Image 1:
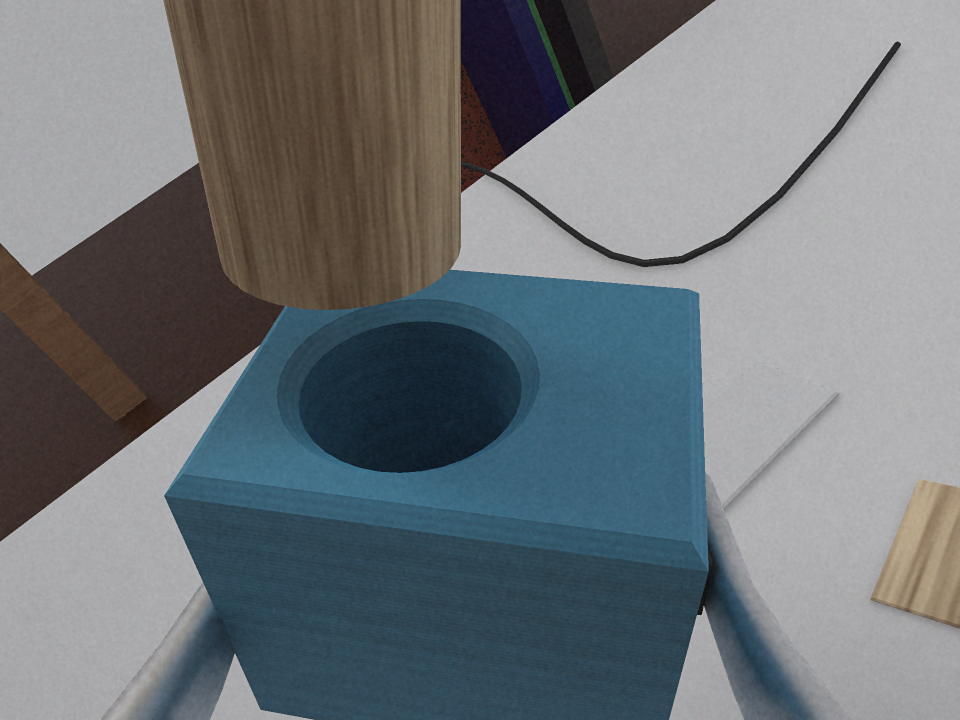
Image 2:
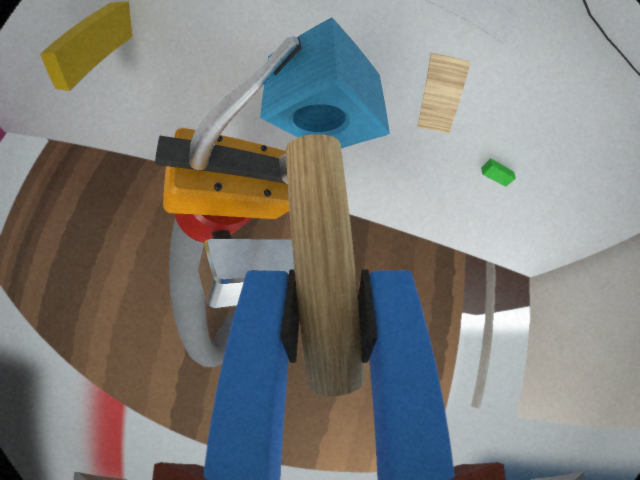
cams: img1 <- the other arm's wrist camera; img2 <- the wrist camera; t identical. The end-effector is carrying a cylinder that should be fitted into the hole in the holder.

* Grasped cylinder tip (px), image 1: [342, 243]
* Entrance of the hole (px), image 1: [409, 375]
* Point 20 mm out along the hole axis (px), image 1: [383, 164]
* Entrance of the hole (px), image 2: [319, 122]
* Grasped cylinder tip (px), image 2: [313, 148]
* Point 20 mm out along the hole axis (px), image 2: [320, 171]
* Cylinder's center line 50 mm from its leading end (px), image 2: [327, 301]
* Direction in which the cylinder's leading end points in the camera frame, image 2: [-0.10, -0.99, 0.10]
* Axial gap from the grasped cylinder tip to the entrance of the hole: 12.8 mm
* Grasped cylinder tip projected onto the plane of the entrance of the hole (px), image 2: [313, 117]
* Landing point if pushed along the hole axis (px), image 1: [363, 368]
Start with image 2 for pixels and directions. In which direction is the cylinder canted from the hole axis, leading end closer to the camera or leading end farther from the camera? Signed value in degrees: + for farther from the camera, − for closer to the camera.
0
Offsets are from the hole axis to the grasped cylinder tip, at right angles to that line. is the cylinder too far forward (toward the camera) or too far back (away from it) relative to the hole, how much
too far forward, 3.6 mm
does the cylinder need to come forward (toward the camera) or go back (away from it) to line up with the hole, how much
back, 3.6 mm
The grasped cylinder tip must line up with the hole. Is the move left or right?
Right
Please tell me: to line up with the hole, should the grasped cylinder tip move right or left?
Right
